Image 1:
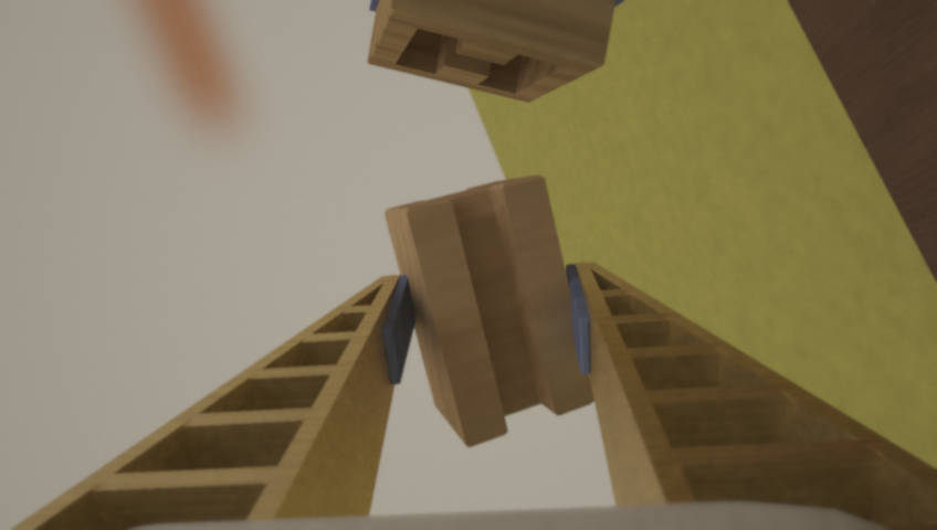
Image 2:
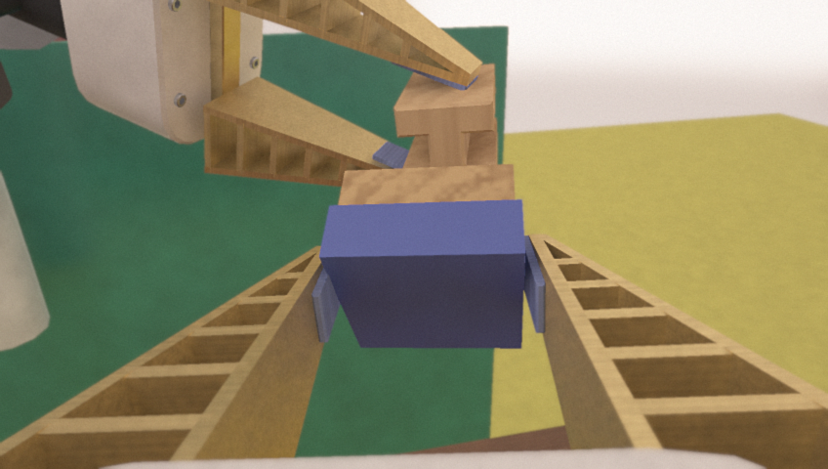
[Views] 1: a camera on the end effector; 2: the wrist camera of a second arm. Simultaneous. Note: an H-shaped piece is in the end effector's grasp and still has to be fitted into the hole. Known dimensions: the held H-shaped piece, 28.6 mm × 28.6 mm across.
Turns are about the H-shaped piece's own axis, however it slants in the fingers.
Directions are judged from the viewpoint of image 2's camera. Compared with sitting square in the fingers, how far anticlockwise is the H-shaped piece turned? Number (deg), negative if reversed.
20
